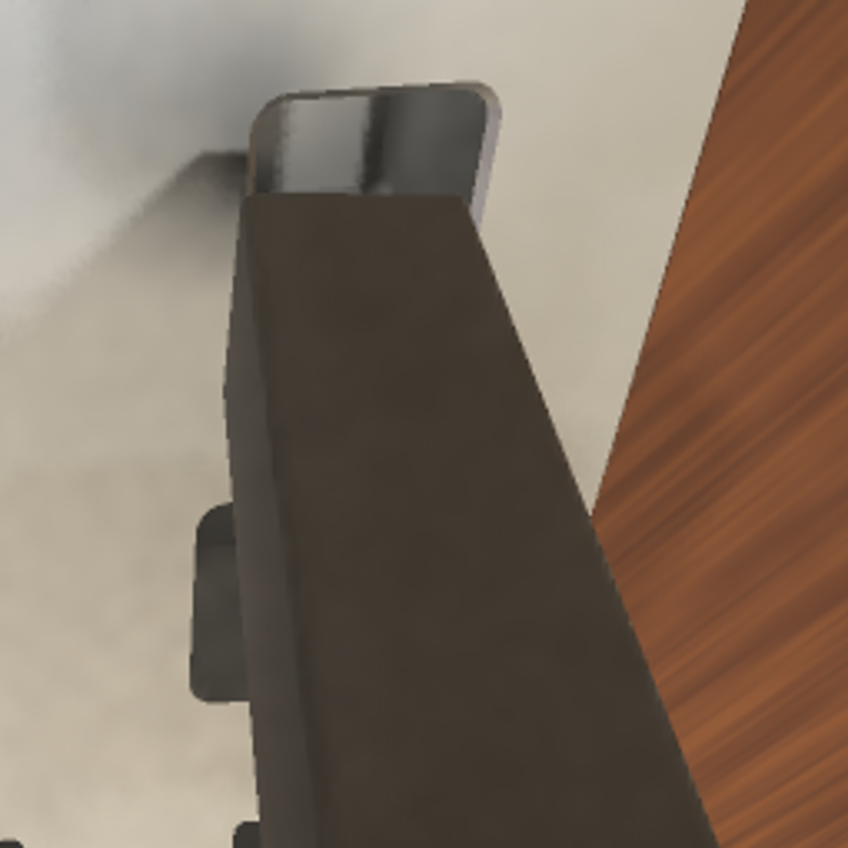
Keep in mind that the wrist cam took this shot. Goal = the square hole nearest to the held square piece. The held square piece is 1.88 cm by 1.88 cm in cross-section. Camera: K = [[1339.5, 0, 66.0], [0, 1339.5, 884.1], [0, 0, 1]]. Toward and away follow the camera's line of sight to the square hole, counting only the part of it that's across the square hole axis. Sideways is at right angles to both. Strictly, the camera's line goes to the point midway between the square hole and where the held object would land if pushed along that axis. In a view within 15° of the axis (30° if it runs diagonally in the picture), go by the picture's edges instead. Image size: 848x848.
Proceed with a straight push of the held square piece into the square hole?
Not yet. Swing the held square piece's rear end 5 deg to the right and 3 deg away from the viewer, pivoting on its tip. Shift the held square piece 5.0 mm to the right and 3.7 mm away from the viewer. Then push it straight in.
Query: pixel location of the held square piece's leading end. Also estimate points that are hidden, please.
(337, 300)
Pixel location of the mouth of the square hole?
(363, 220)
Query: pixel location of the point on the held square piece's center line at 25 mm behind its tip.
(369, 452)
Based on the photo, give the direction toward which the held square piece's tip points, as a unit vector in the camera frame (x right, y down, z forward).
[0.03, -0.75, 0.66]
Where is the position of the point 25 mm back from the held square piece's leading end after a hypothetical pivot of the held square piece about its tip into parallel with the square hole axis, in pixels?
(405, 452)
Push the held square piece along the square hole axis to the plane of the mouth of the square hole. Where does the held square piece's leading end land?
(300, 219)
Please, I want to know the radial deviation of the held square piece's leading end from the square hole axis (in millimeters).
6.2
